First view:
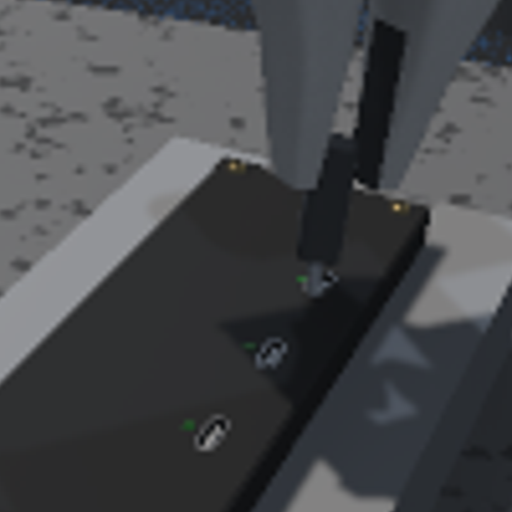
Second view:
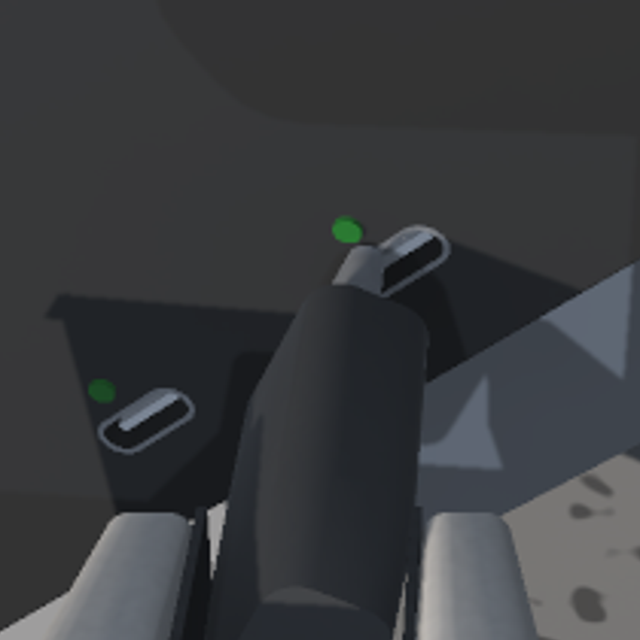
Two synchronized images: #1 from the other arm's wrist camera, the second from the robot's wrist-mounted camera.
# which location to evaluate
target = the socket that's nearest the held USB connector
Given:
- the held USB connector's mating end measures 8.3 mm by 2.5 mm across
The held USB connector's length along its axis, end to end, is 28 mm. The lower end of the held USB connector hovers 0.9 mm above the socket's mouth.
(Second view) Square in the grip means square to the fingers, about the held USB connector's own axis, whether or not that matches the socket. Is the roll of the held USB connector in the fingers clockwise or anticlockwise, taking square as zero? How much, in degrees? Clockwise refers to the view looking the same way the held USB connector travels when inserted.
26 deg clockwise

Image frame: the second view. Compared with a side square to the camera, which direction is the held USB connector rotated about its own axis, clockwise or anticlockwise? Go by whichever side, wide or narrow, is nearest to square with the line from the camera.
clockwise

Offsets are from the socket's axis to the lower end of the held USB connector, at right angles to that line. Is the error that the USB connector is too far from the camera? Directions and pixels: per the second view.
Yes

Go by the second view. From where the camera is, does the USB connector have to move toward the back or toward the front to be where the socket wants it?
front

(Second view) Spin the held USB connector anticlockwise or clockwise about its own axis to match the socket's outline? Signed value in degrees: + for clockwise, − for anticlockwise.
20

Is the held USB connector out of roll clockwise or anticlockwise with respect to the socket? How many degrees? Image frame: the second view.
20 deg anticlockwise

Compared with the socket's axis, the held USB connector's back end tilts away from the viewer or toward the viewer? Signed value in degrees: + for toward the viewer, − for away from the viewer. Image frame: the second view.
10
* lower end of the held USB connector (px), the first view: (311,288)
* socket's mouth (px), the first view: (321,285)
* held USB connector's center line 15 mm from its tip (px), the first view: (324,212)
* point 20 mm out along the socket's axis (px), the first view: (332,190)
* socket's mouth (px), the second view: (393,264)
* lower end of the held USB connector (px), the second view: (348,289)
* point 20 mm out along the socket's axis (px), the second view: (323,546)
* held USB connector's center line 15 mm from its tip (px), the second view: (323,469)
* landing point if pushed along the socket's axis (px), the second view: (351,279)
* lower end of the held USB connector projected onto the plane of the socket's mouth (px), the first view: (311,292)

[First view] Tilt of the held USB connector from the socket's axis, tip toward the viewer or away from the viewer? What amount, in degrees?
11 deg toward

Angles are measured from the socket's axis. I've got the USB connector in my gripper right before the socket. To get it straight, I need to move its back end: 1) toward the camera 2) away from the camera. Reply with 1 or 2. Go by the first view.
1
